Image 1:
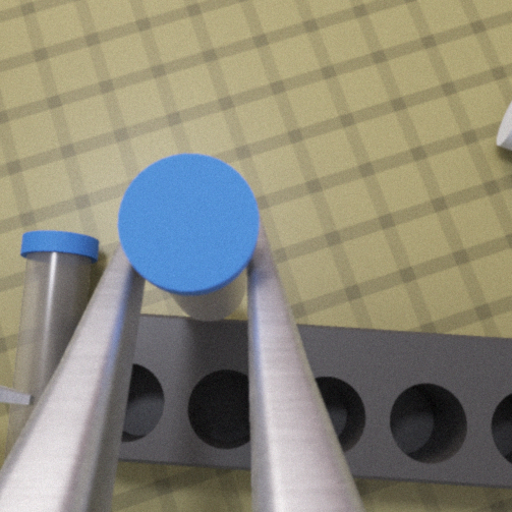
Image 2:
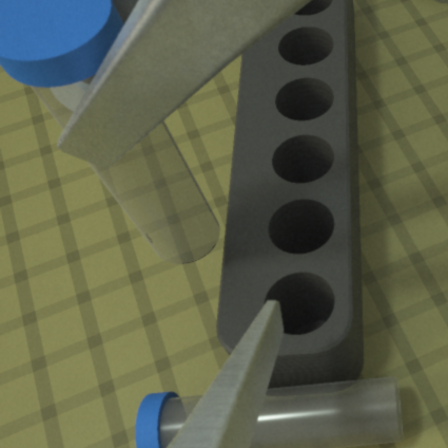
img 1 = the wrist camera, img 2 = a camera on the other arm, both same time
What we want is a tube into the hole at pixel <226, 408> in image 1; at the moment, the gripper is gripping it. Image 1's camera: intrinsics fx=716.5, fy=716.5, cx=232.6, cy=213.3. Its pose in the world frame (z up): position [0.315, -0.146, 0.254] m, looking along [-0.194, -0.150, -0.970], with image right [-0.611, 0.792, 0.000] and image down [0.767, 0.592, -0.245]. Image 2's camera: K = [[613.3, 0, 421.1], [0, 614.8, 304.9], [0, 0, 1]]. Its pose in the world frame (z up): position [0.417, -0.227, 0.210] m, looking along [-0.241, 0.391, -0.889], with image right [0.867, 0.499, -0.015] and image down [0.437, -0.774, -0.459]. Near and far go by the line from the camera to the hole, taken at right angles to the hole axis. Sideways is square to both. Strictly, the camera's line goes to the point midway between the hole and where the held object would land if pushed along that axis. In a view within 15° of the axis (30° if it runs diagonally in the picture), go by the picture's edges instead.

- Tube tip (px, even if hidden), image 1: [209, 284]
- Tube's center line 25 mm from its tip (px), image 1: [204, 271]
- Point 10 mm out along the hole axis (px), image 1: [226, 409]
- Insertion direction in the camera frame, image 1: [0.00, 0.25, 0.97]
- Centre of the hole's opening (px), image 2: [301, 225]
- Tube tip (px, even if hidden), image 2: [187, 236]
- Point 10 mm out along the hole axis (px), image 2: [295, 208]
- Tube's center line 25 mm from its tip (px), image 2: [156, 188]
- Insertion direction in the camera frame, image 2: [0.02, 0.46, 0.89]
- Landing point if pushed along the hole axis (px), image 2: [196, 251]
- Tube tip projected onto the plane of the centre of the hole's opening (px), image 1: [210, 289]
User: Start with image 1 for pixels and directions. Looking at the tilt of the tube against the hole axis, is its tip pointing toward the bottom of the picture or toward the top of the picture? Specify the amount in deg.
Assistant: 0.3° up
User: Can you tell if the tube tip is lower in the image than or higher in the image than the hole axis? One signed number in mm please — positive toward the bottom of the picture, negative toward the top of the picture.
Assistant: -35.2
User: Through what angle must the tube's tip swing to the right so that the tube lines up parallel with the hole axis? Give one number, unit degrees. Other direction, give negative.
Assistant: -0.8
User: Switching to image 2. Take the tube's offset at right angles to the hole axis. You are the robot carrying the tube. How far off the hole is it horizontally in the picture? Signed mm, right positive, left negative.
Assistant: -34.8 mm
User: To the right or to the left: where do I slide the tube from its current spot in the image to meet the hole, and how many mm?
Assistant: To the right, 34.8 mm
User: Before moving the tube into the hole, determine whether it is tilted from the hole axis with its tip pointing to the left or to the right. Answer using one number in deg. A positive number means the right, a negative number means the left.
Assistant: 0.0
